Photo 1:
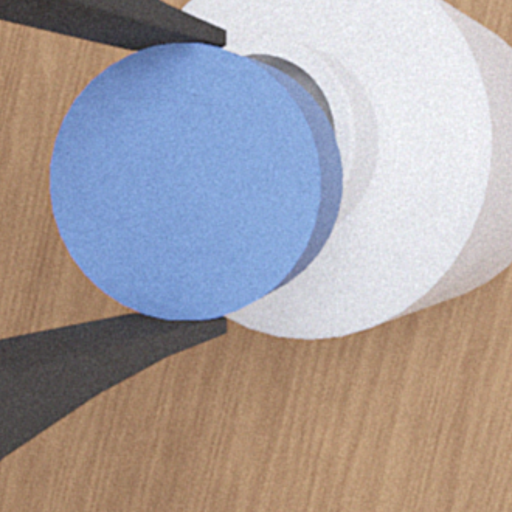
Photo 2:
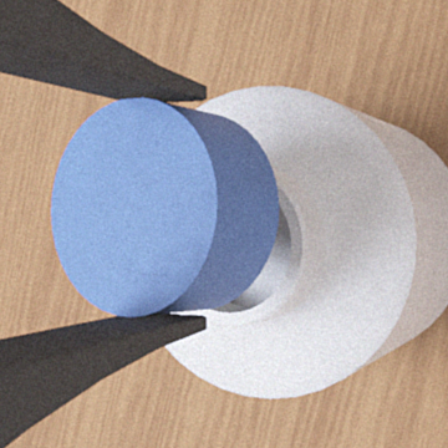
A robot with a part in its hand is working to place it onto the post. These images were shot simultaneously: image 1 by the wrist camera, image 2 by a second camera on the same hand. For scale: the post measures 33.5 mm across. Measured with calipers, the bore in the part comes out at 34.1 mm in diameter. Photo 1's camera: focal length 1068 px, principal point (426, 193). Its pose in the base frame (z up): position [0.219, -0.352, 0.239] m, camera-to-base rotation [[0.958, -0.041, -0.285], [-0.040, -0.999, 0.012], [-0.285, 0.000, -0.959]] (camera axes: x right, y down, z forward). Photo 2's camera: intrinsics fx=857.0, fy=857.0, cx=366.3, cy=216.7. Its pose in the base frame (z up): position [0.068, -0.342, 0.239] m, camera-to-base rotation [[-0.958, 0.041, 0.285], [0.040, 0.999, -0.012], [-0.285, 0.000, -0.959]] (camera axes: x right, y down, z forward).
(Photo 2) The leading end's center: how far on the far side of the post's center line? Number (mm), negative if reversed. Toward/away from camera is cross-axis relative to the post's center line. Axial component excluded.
0.1
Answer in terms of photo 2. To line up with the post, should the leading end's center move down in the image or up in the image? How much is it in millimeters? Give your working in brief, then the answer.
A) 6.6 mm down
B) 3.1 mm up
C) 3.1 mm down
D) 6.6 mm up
Leading end at (197, 211), post at (227, 244)
Gap along the axis ≈ 12.2 mm
Pushed straight on, it lands at (226, 211)
Its miss has a component of 33.0 px up in the image
Scale that way ≈ 4.99 px/mm
Offset = 33.0 / 4.99 = 6.6 mm
=> A
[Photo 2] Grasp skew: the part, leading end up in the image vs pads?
no
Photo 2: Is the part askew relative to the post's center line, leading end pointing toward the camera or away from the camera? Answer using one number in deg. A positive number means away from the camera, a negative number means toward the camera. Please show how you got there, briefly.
Leading end at (197, 211)
10 mm back along its center line: (161, 208)
If it were straight, that would be at (170, 211)
The difference has a component of 9.9 px away from the camera
At about 5.07 px/mm, that's 9.9 / 5.07 = 2.0 mm
Its tail end leans asin(2.0 / 10) = 12° that way, so its leading end points toward the camera
=> -12
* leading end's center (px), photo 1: (221, 179)
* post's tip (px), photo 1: (256, 139)
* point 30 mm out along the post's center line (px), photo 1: (157, 128)
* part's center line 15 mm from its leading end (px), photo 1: (190, 181)
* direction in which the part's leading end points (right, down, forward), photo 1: [0.09, -0.04, 1.00]
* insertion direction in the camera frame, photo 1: [0.28, 0.00, 0.96]
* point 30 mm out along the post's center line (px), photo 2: (148, 250)
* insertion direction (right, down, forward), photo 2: [0.28, 0.00, 0.96]
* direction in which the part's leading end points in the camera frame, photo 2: [0.47, 0.04, 0.88]
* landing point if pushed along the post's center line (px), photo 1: (257, 180)
